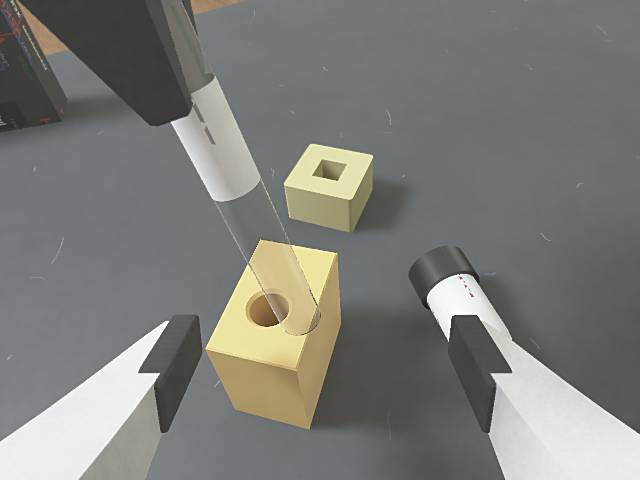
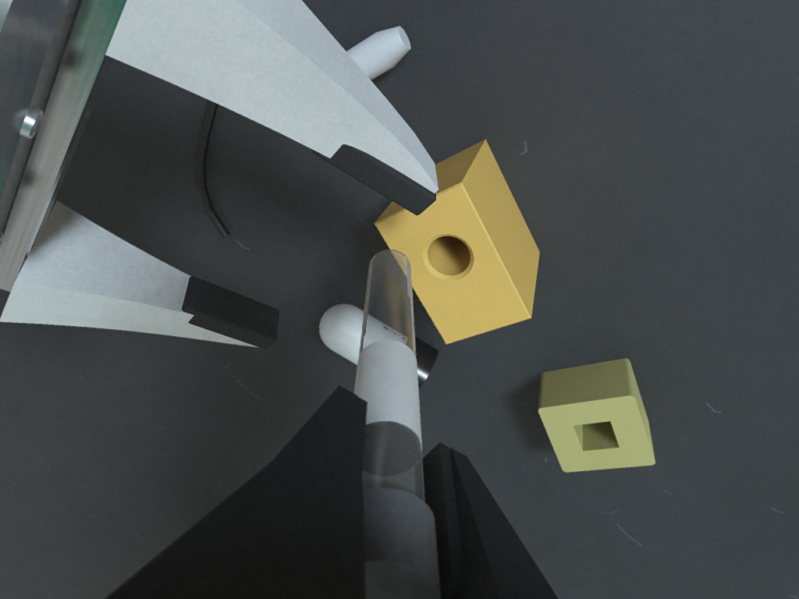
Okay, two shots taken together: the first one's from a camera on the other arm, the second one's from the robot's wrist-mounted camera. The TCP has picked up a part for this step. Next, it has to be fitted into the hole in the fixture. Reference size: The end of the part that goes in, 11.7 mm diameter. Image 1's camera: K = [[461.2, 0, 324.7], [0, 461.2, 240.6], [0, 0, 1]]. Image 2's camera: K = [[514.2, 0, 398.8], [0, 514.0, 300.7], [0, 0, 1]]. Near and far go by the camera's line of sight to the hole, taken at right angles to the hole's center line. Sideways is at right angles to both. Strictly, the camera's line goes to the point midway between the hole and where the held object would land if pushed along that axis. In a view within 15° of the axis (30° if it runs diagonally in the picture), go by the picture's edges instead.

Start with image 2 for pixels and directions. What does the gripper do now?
Swing the part's rear end 13.3° to the left and 10.3° away from the viewer, pivoting on its leading end. Move the part 12.9 mm to the right and 7.6 mm toward the viewer. Then guide it straight in.
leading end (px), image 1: (302, 320)
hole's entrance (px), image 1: (268, 307)
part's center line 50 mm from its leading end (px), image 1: (229, 172)
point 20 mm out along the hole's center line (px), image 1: (258, 267)
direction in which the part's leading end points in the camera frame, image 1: [0.29, 0.75, 0.59]
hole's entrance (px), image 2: (448, 257)
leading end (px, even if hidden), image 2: (390, 267)
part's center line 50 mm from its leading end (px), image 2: (387, 375)
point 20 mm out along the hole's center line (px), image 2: (432, 292)
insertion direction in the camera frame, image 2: [0.28, -0.51, 0.82]
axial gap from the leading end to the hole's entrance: 7.2 mm
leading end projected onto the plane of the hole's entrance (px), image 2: (397, 256)
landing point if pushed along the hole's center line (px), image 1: (304, 334)
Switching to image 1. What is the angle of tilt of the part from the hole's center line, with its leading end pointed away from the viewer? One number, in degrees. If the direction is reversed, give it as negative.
-12.5
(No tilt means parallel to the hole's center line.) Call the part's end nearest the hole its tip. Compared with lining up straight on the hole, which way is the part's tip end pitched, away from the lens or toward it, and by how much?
Toward the lens, 12.5°
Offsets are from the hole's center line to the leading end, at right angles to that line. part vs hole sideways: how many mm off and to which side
8.8 mm, right
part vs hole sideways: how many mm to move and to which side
8.8 mm, left
